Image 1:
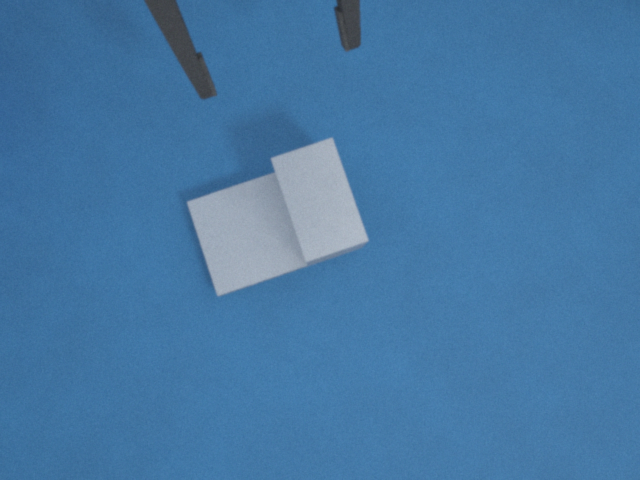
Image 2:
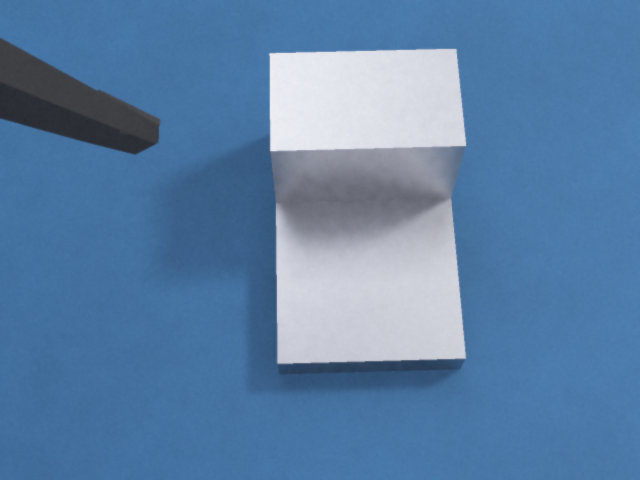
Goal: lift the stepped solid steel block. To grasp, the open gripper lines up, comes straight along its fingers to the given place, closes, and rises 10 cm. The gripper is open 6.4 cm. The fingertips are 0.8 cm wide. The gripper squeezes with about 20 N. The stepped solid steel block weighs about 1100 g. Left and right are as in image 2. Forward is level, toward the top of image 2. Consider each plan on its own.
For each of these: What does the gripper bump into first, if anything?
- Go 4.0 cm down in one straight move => Nothing
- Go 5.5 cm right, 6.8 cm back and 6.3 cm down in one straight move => The stepped solid steel block
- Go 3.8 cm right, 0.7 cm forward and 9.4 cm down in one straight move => The stepped solid steel block
